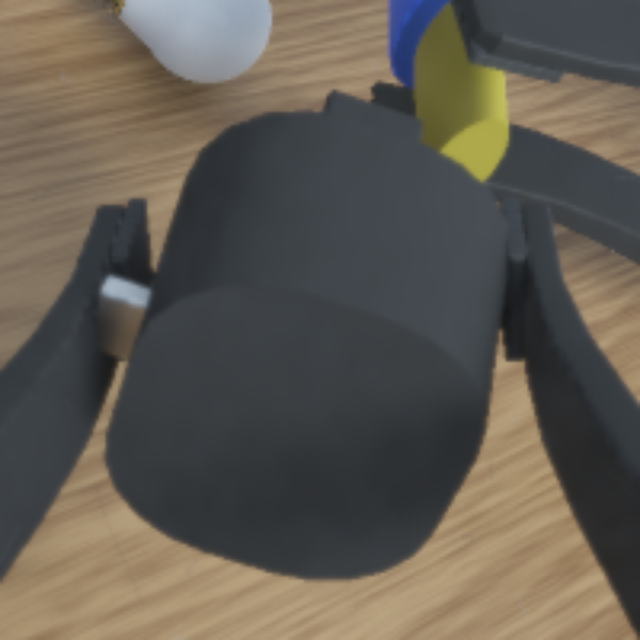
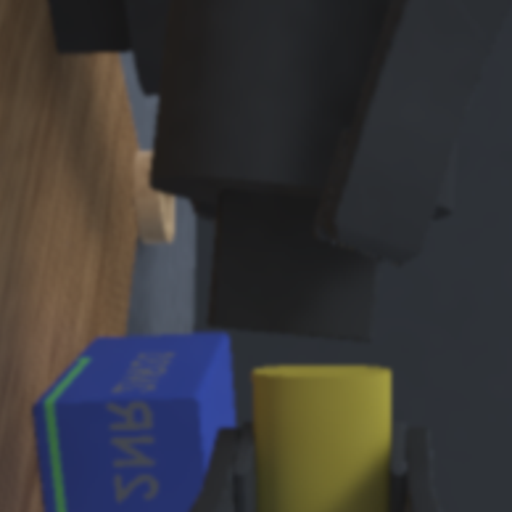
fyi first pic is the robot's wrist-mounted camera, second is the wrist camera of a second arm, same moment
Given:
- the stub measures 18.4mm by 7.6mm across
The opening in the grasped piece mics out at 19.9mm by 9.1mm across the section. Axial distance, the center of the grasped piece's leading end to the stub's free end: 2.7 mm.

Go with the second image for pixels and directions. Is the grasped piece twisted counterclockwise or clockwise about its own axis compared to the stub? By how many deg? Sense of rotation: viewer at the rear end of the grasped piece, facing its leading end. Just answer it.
10° counterclockwise
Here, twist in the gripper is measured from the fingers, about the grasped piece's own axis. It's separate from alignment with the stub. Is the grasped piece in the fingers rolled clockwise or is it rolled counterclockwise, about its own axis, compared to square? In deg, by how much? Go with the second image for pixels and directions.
20° clockwise
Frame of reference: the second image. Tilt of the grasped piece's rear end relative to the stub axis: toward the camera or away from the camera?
away
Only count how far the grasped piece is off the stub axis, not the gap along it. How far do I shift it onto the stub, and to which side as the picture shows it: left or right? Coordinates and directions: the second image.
4 mm to the right
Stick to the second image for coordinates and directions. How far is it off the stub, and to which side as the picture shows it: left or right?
4 mm to the left
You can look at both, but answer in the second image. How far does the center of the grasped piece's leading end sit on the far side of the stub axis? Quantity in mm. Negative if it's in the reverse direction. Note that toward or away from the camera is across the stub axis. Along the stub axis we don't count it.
13
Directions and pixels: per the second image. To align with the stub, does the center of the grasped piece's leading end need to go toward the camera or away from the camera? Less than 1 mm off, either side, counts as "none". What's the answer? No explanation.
toward
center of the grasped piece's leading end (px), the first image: [348, 174]
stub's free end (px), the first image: [461, 166]
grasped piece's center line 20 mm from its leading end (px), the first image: [325, 279]
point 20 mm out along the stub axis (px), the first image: [467, 290]
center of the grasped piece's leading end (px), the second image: [288, 334]
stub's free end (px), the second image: [321, 371]
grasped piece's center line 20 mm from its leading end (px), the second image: [300, 193]
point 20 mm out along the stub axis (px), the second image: [319, 218]
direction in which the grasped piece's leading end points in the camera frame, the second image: [-0.09, 0.99, 0.06]
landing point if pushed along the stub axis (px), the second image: [288, 353]
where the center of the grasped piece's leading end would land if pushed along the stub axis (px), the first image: [349, 158]
